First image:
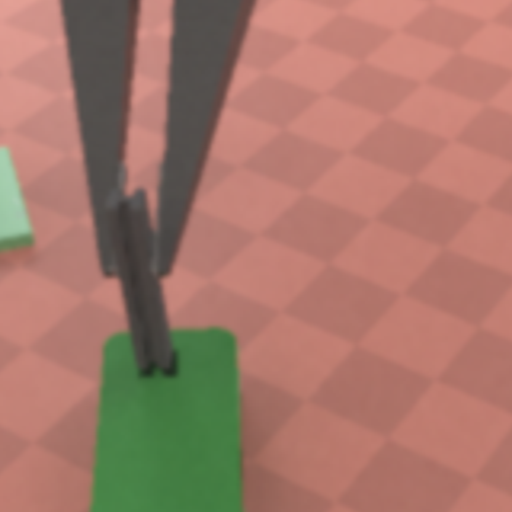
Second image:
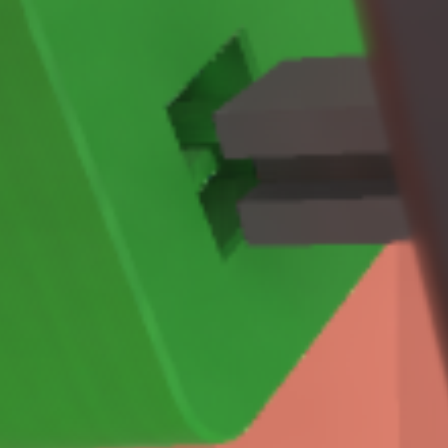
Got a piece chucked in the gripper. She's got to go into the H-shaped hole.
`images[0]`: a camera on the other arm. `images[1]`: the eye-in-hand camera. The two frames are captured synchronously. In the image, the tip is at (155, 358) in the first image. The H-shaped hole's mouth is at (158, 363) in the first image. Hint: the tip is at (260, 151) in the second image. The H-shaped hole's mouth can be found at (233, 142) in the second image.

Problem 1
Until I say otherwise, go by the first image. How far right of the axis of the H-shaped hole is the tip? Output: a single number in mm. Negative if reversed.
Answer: -0.7
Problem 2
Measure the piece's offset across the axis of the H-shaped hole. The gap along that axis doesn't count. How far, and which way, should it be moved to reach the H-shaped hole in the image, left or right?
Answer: 0.7 mm right
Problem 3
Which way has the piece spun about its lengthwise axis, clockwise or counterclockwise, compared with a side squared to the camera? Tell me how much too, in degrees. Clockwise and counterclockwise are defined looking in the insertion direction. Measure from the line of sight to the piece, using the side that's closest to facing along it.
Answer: Can't tell exactly from this view: somewhere between 36 degrees clockwise and 2 degrees clockwise. I'd look again from closer, or from another side.
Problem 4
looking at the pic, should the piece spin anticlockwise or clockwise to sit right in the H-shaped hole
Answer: anticlockwise
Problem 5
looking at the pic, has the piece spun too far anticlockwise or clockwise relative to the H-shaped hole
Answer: clockwise
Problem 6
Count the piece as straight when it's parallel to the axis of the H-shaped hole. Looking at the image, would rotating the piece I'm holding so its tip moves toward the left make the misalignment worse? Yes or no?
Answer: No
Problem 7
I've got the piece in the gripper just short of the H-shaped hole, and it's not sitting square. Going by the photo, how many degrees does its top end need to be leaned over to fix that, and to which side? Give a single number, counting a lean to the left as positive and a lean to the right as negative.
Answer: -2°
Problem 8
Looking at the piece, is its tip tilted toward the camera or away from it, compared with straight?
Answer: toward
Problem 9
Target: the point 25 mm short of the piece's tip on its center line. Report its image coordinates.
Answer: (141, 286)
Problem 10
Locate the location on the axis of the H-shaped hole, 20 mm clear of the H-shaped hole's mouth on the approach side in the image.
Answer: (150, 308)
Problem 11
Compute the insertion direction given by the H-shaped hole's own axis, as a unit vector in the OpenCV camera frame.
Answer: [-0.02, 0.68, 0.73]
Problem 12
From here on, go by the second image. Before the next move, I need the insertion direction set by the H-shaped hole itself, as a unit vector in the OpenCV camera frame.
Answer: [-0.89, 0.13, 0.43]
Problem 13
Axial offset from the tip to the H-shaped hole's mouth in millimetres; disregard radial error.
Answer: 1.8 mm
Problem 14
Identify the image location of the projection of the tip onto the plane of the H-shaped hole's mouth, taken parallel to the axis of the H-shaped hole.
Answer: (236, 154)
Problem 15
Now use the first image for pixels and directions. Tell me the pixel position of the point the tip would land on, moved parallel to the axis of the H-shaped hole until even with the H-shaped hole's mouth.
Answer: (155, 363)
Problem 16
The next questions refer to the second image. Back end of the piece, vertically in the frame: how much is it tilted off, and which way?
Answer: 3°, down
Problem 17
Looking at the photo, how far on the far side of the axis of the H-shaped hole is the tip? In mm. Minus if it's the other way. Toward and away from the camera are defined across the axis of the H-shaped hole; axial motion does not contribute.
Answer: +0.1
